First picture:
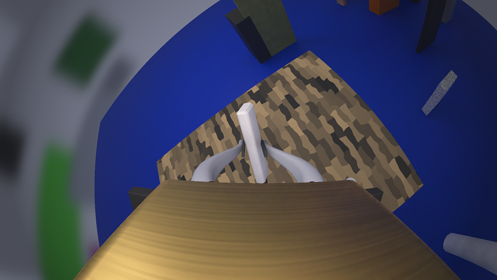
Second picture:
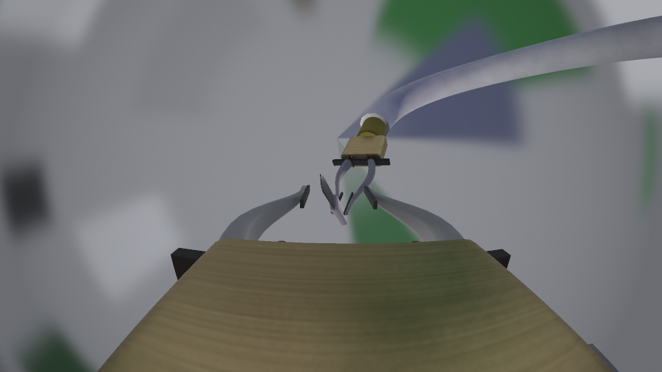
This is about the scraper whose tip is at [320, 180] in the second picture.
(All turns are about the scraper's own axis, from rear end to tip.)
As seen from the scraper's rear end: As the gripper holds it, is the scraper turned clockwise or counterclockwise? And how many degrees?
17.5° clockwise

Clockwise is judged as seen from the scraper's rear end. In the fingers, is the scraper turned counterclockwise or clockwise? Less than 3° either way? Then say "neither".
Clockwise

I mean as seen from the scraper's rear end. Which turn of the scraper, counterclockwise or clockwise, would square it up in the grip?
Counterclockwise

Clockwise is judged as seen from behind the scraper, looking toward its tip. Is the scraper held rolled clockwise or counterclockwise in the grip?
Clockwise
